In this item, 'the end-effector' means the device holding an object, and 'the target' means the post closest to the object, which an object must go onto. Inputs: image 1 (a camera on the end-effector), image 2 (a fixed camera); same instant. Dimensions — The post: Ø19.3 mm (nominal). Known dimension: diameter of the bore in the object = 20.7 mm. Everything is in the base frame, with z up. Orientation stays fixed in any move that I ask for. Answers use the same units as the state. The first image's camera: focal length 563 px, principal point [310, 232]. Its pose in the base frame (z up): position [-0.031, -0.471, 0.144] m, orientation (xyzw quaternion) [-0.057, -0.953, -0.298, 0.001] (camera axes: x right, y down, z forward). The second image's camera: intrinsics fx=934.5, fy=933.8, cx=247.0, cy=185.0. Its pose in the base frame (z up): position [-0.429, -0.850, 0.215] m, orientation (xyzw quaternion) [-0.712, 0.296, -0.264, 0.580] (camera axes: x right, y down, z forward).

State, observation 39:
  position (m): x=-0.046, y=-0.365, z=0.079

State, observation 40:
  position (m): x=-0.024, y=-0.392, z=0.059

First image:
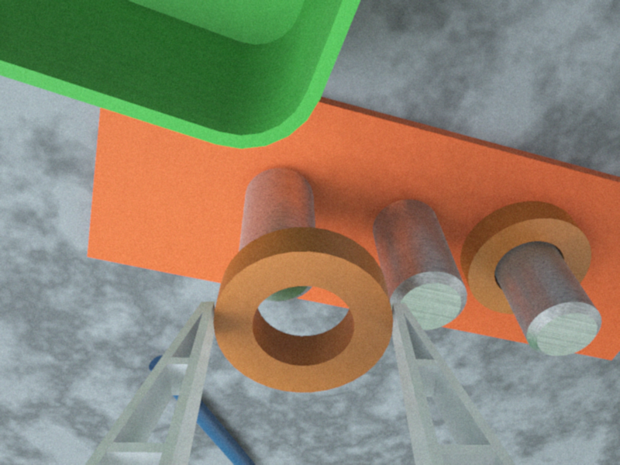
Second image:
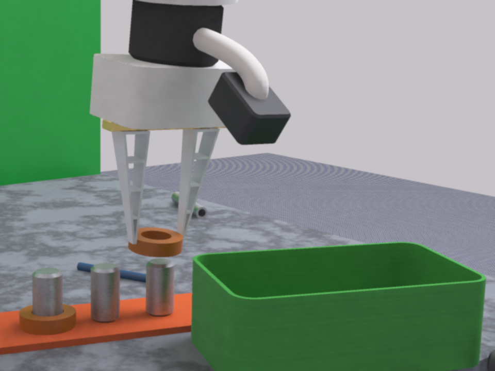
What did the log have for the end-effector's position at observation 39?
x=-0.046, y=-0.365, z=0.079
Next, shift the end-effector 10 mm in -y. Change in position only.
x=0.000, y=-0.010, z=0.000
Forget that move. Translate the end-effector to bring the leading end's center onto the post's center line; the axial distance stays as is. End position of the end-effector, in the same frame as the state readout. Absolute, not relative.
x=-0.018, y=-0.391, z=0.059
